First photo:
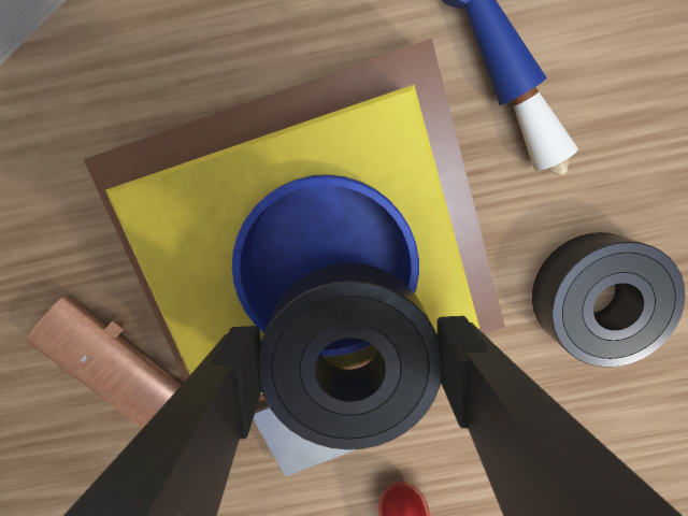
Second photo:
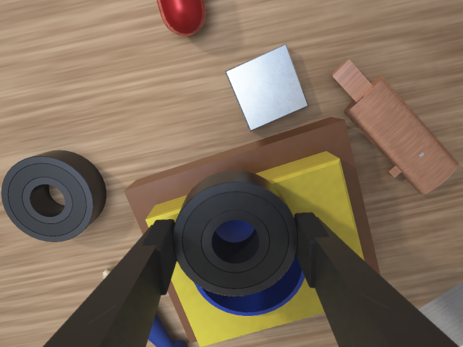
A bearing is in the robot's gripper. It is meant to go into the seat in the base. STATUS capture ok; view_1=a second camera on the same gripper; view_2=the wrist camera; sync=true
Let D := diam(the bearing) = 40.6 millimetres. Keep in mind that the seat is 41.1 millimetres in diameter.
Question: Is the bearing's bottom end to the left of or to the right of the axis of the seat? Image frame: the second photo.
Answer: left
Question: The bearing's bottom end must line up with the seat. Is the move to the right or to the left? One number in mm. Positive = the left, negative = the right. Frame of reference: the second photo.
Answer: -3.9
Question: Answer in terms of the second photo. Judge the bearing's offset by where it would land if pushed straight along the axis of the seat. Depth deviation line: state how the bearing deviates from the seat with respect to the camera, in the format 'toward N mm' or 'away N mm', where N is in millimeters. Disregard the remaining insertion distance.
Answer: toward 18.6 mm
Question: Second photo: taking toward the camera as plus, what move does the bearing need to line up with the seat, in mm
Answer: -18.6 mm
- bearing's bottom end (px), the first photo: (349, 341)
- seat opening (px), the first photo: (325, 271)
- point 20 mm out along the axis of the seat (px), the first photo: (322, 299)
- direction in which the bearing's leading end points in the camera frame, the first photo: [-0.01, -0.25, 0.97]
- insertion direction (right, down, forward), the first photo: [-0.01, -0.25, 0.97]
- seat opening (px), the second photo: (249, 266)
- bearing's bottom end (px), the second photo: (234, 223)
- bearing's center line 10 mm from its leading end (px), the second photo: (235, 235)
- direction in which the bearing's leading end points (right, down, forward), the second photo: [-0.01, -0.25, 0.97]
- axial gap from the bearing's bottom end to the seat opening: 0.1 mm
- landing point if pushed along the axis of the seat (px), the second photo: (234, 223)
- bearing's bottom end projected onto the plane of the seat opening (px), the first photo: (349, 341)
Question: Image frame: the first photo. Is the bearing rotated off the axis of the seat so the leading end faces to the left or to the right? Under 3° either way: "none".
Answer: none
